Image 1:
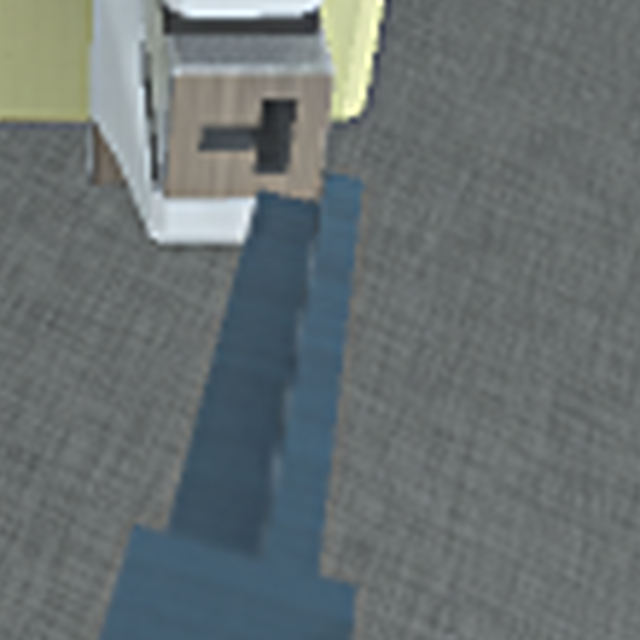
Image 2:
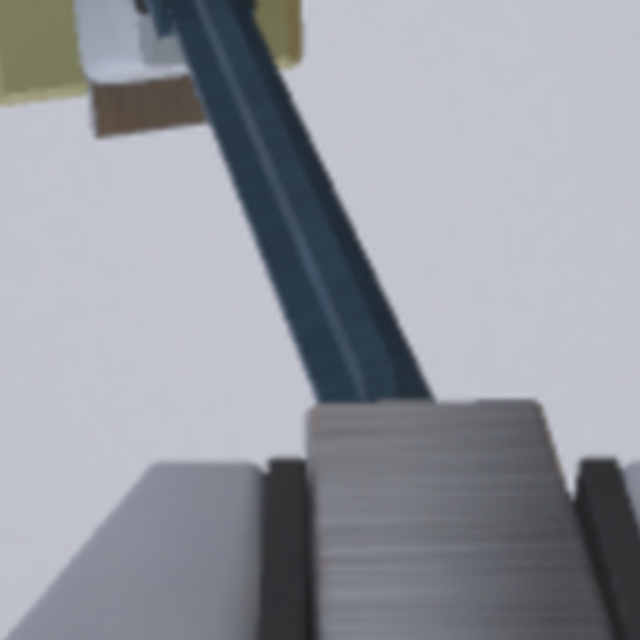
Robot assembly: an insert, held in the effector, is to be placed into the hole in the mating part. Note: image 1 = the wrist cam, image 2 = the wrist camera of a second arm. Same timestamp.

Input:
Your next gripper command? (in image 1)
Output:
Tilt the insert's back end 9 deg to the right and 18 deg away from the viewer, pivoting on its tip. Roll it 9 deg anticlockwise, as seen from its back end. Move the insert 3.6 mm to the left. Then guide it straight in.
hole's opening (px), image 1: x=246, y=138
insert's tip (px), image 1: x=302, y=212
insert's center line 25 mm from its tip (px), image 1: x=276, y=343
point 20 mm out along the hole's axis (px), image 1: x=271, y=279
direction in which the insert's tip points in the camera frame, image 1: [0.24, -0.48, 0.84]
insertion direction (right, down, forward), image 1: [0.01, -0.71, 0.71]
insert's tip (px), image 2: x=382, y=405
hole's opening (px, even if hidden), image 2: x=419, y=488
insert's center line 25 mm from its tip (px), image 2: x=289, y=189
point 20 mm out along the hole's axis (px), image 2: x=391, y=312
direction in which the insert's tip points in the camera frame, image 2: [0.29, 0.66, -0.69]
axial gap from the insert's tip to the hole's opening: 12.7 mm
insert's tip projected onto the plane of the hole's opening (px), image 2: x=398, y=527
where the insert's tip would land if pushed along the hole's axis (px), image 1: x=284, y=126
